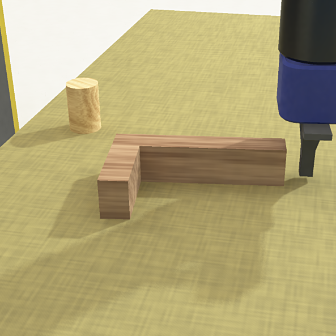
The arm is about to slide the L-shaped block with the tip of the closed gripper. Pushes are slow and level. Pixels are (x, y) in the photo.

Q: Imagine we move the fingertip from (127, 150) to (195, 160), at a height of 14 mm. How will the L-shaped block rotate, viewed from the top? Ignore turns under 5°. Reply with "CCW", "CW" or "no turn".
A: no turn
